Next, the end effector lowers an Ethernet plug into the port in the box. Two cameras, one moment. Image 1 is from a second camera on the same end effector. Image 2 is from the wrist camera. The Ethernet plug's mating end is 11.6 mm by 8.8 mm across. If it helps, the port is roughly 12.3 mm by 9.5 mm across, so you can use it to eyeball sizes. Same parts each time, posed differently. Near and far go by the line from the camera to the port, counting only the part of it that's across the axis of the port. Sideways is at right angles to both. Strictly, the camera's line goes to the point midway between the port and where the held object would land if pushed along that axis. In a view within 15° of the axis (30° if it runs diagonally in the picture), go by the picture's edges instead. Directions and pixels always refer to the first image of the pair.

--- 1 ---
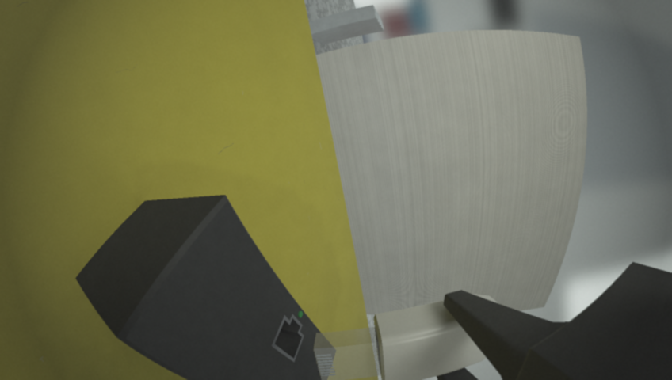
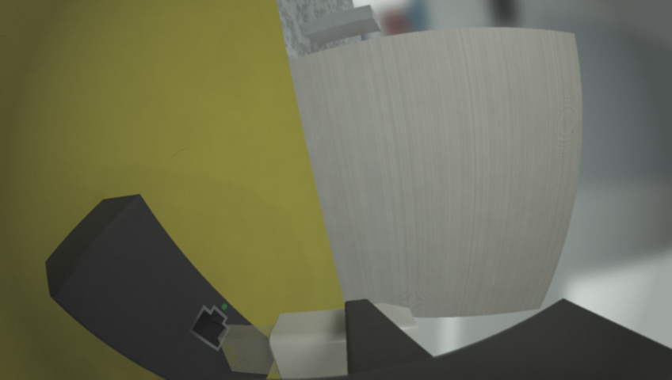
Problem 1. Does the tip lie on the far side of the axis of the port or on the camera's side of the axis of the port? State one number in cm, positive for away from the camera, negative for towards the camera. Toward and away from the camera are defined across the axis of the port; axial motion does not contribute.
-0.1

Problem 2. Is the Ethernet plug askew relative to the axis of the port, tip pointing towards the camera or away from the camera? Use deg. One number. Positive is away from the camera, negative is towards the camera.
-11.6

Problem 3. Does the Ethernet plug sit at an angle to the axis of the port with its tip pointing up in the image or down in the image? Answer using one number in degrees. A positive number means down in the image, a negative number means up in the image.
16.0

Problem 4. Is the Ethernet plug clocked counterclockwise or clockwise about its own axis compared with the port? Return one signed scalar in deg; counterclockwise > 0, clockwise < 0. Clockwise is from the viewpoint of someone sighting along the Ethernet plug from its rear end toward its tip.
-32.6

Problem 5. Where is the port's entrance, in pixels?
[289, 340]

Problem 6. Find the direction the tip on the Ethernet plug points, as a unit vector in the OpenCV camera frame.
[-0.99, 0.14, 0.03]

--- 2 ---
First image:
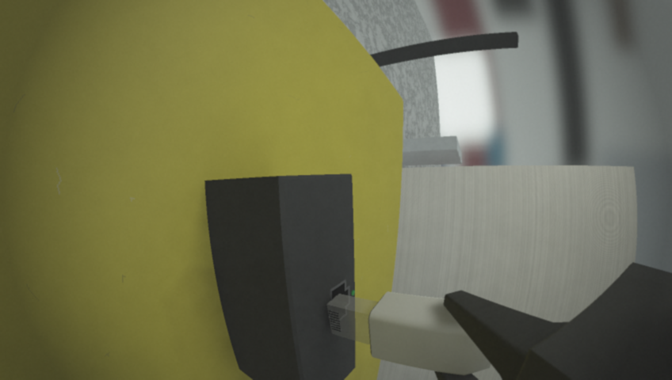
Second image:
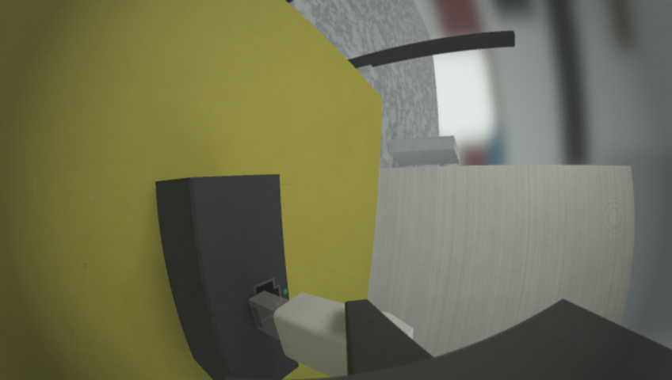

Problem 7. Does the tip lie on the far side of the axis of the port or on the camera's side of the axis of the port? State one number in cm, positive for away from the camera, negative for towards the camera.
-0.2

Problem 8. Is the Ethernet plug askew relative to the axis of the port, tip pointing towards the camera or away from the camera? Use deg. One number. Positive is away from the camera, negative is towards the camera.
1.3

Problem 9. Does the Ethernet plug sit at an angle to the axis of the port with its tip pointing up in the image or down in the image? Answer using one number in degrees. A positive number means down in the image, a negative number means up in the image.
1.9

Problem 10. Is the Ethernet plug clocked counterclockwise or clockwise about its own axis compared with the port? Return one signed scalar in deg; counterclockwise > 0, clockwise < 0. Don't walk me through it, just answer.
5.3

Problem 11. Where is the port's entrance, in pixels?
[338, 303]

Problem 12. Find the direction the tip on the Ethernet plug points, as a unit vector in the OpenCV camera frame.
[-0.83, 0.04, 0.56]

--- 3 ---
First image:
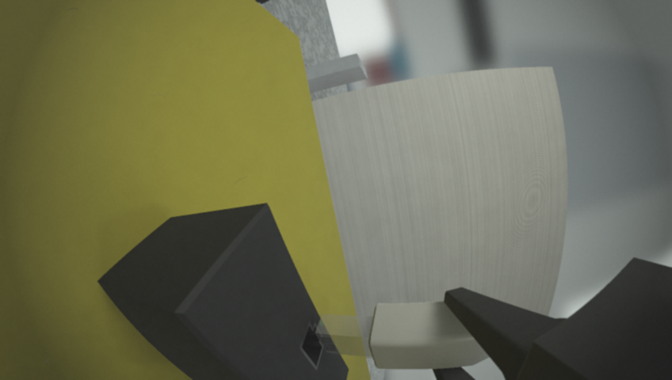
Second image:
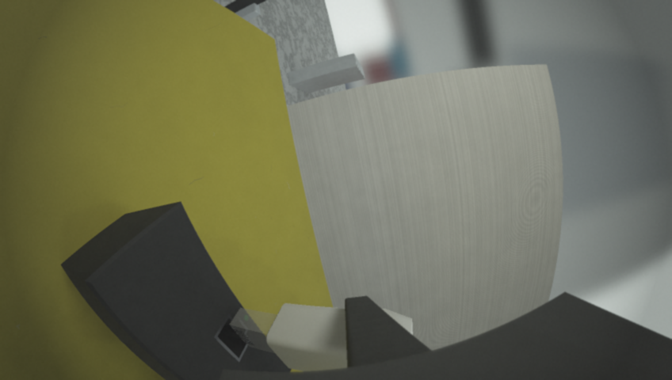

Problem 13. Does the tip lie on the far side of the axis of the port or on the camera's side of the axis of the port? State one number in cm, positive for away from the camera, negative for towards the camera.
0.1

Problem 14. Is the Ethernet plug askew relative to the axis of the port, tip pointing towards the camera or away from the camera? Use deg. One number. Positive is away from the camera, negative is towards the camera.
0.7

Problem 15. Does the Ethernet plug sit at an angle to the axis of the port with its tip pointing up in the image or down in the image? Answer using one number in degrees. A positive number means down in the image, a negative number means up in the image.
-3.2

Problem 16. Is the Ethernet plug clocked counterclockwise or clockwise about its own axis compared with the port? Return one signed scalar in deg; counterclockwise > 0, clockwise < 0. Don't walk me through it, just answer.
0.3

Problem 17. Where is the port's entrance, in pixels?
[312, 347]

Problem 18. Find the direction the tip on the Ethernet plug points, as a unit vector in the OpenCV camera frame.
[-0.94, 0.11, 0.33]

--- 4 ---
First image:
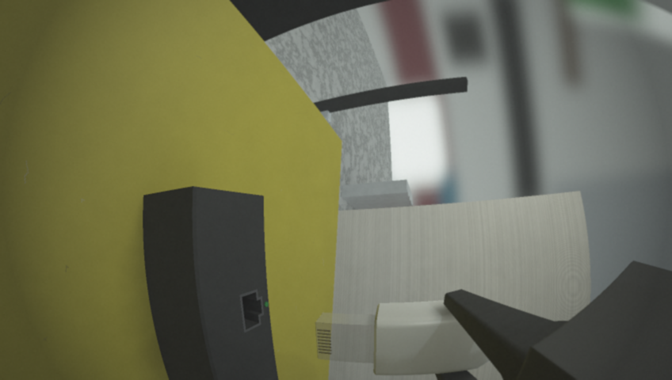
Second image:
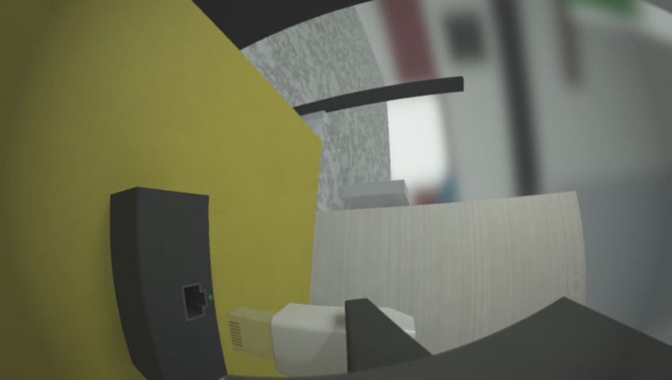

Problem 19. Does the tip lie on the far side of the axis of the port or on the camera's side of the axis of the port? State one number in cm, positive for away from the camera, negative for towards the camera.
-0.5

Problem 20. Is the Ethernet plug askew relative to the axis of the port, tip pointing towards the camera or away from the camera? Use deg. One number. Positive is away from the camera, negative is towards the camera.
-8.5

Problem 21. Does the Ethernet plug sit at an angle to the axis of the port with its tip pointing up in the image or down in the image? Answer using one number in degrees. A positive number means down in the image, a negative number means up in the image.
4.3

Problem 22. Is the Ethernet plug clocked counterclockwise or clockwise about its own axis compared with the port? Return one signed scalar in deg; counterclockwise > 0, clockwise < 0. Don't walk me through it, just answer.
0.9

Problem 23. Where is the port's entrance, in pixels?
[250, 310]

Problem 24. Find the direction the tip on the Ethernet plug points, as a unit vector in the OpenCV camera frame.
[-0.97, 0.06, 0.22]
